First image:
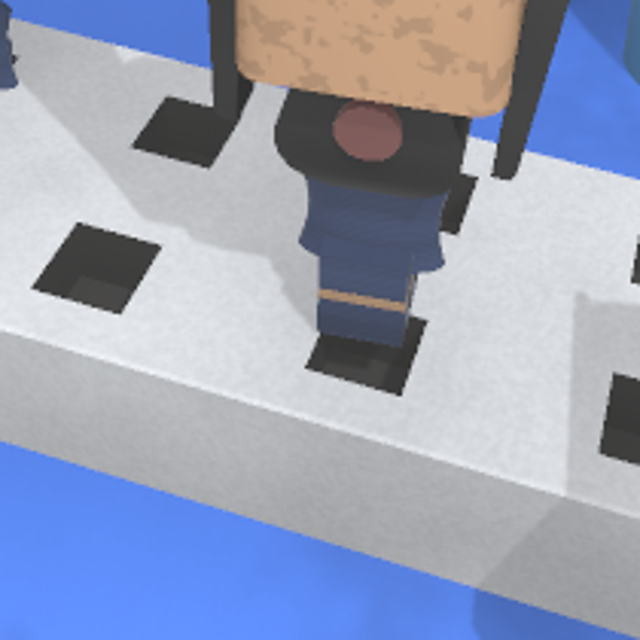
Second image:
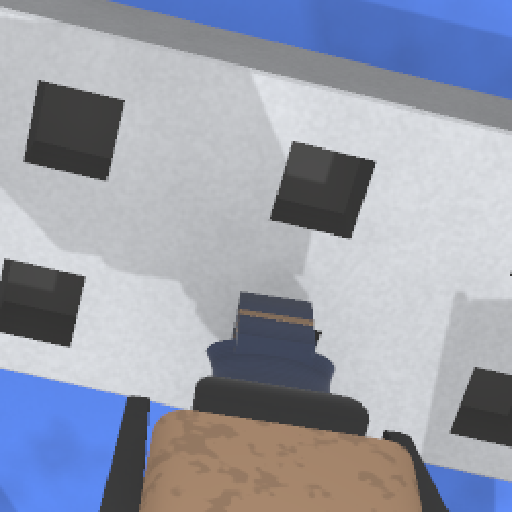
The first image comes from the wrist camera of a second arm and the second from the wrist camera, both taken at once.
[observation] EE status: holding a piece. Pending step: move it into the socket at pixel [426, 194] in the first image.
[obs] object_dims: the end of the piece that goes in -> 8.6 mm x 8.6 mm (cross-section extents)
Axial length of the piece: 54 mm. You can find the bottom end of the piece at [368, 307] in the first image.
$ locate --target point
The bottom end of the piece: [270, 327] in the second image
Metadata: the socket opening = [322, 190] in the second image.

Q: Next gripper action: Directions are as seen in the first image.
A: Turn the piece 6° clockwise, as seen from its tail end. Move the piece 0.0048 m right and 0.0176 m away from the camera. Then guide it straight in.
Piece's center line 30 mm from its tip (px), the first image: [382, 81]
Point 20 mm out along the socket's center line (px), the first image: [445, 57]
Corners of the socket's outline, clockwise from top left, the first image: [397, 155], [478, 177], [457, 236], [372, 213]
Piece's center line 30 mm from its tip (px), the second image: [271, 471]
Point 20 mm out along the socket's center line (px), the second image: [339, 259]
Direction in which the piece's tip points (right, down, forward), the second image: [0.06, -0.38, 0.92]
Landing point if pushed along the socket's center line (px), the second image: [270, 325]
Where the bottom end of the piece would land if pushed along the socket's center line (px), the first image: [367, 310]
